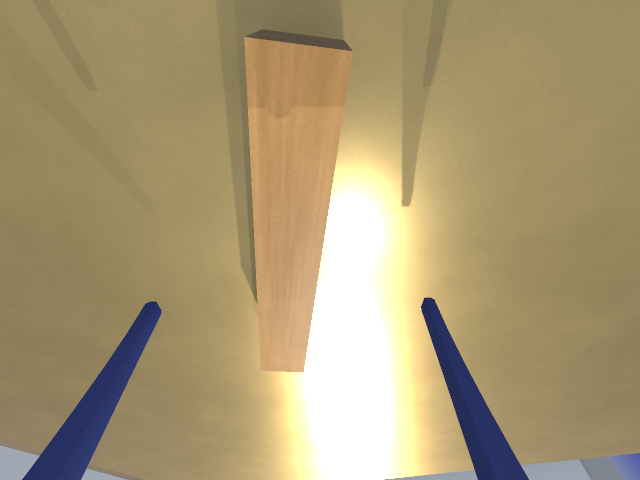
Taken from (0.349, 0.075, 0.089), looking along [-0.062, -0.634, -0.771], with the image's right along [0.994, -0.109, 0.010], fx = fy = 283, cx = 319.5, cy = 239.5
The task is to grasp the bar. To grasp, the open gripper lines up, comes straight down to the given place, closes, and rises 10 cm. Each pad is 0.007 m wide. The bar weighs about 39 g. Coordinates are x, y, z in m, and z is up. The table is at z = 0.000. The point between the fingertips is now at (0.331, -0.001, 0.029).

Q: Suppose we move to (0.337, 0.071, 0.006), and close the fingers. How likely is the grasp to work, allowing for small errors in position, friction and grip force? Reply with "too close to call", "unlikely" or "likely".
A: too close to call
